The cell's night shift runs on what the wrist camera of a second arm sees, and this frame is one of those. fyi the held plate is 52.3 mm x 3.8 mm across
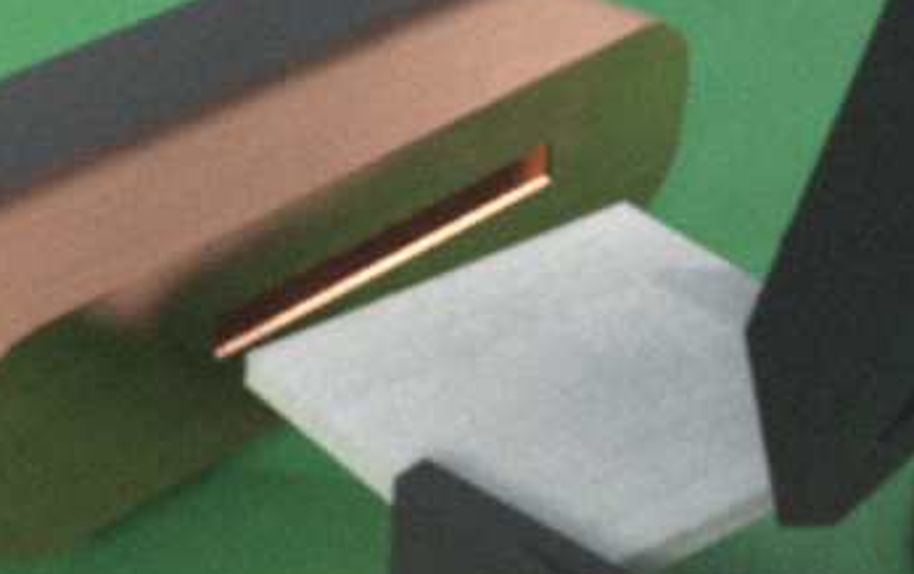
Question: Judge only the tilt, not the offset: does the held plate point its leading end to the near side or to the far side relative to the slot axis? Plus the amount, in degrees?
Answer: far side, 6 degrees

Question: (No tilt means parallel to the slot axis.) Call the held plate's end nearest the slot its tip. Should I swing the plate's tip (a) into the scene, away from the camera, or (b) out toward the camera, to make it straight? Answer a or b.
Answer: b

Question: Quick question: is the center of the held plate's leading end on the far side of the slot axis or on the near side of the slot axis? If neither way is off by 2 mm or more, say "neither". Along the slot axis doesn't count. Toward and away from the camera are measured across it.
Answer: near side

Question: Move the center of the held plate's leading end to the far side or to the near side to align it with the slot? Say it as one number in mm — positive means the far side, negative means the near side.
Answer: 4.3

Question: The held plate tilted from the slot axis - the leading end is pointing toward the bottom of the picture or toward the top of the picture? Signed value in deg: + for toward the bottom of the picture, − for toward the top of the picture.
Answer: -5
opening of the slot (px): [394, 243]
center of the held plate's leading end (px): [442, 288]
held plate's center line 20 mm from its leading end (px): [571, 376]
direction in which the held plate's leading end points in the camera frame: [-0.54, -0.47, 0.70]
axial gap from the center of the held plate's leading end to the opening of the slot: 11.4 mm
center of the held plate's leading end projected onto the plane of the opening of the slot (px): [366, 247]
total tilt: 7 degrees
